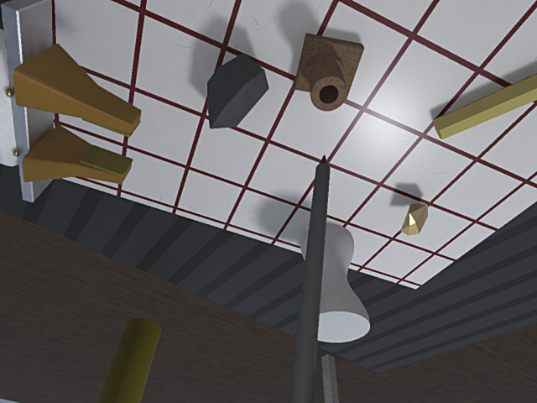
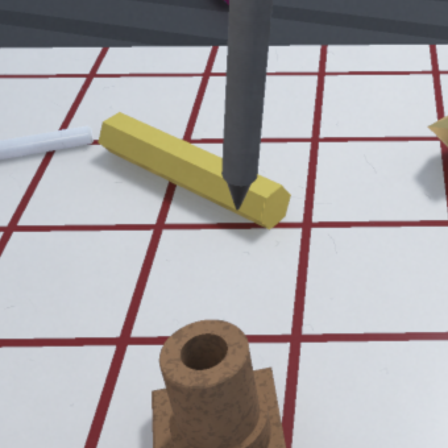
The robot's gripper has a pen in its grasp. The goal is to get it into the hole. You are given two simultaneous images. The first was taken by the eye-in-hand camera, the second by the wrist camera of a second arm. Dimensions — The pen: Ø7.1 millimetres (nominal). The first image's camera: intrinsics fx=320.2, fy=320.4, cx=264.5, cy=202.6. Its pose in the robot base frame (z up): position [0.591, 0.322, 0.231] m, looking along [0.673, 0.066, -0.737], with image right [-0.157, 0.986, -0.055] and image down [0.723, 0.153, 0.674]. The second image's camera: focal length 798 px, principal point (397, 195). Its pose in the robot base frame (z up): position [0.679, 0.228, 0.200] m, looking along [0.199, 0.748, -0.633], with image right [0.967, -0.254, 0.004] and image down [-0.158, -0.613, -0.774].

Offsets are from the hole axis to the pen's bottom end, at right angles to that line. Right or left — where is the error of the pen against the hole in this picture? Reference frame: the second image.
Right
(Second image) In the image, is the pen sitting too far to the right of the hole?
Yes
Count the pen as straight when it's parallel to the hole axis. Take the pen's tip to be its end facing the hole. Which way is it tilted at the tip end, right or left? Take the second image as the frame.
left
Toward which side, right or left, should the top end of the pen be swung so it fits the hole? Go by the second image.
left
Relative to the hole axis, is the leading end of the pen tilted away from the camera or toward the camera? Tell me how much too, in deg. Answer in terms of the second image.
Away, 6 degrees
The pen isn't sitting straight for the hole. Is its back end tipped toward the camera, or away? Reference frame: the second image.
Toward
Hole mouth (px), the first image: (328, 94)
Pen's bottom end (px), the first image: (324, 155)
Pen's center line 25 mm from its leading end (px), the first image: (320, 191)
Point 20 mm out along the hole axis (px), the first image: (332, 110)
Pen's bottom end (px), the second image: (237, 208)
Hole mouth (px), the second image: (204, 351)
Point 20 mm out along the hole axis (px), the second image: (190, 294)
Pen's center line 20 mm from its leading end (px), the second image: (242, 134)
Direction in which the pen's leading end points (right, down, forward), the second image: [-0.18, 0.72, 0.67]
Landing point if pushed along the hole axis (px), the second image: (260, 348)
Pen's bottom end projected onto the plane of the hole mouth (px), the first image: (318, 114)
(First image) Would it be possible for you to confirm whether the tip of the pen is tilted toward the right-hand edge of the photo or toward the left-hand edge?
It is tilted toward the right-hand edge.
